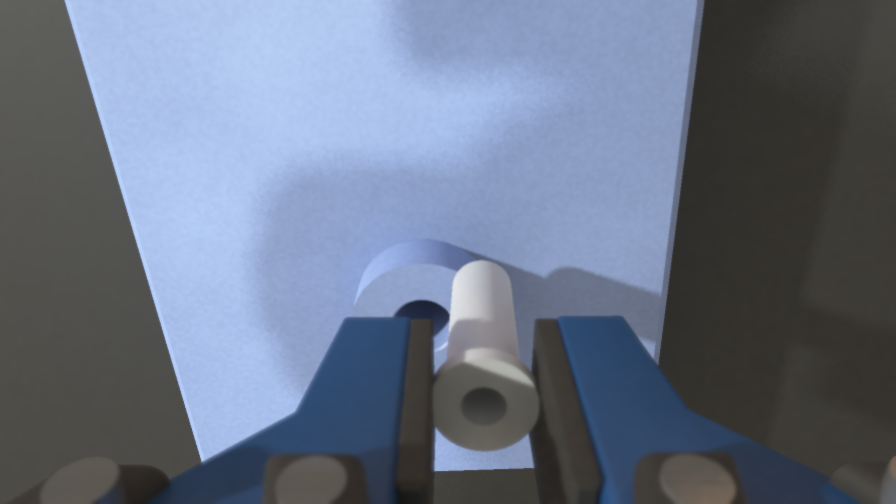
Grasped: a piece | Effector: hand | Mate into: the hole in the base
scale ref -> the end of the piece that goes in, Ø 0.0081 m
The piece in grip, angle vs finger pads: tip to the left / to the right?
Right

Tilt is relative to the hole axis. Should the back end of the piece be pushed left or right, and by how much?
Right, 2°

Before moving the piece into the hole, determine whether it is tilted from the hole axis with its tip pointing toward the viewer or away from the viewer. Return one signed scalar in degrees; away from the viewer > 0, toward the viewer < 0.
4

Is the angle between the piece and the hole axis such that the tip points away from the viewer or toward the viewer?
Away

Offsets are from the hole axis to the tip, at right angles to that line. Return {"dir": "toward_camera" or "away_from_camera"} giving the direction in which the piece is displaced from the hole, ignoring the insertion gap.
{"dir": "toward_camera"}

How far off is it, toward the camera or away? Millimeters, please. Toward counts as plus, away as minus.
+6.8 mm
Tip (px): [481, 287]
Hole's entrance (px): [422, 327]
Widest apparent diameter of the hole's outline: 61 px
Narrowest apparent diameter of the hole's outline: 51 px
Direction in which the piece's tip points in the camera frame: [0.04, -0.38, 0.93]
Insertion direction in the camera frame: [0.00, -0.45, 0.90]

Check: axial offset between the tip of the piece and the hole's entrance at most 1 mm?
Yes
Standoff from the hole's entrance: 0.0005 m
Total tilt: 5 deg
